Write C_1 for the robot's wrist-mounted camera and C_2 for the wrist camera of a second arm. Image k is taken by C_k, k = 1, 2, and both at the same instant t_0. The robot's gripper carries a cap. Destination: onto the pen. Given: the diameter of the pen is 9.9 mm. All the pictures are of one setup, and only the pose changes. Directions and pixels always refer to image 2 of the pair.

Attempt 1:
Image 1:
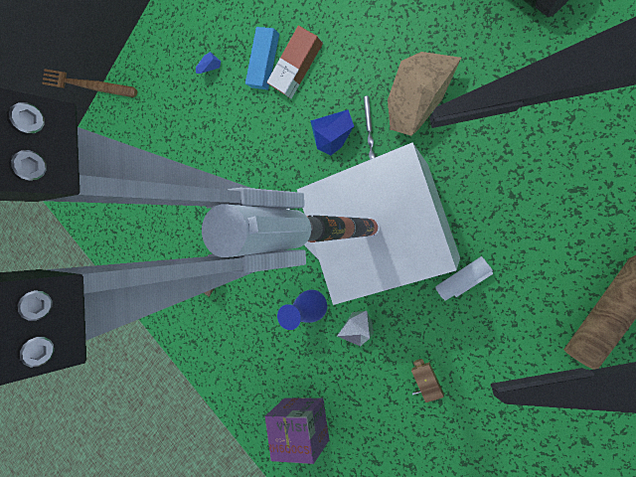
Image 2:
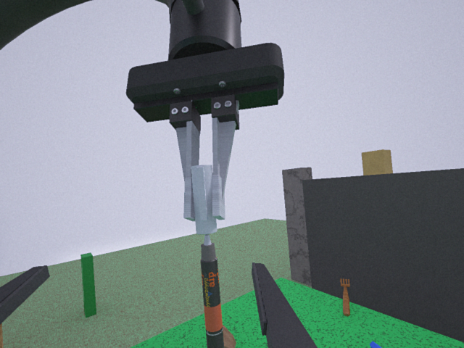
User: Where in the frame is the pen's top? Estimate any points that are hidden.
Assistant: (206, 234)

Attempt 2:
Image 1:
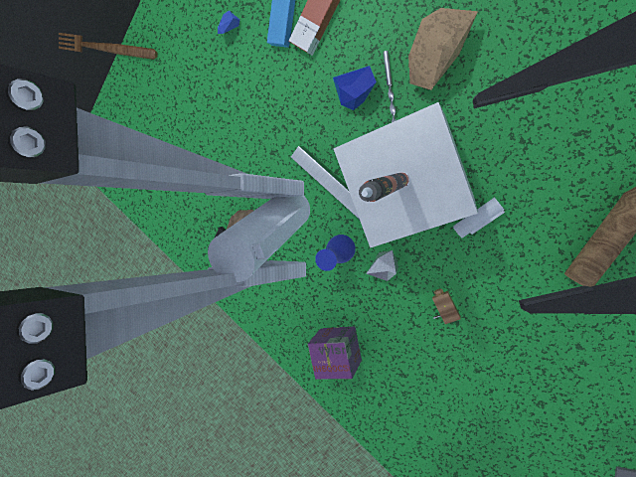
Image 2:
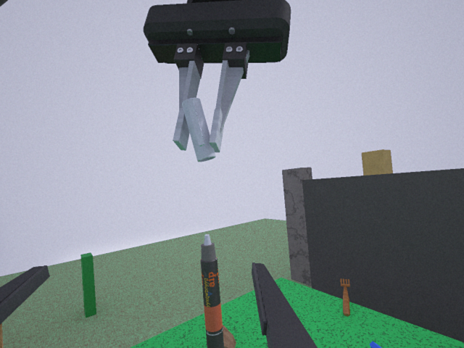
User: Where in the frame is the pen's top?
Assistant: (206, 234)
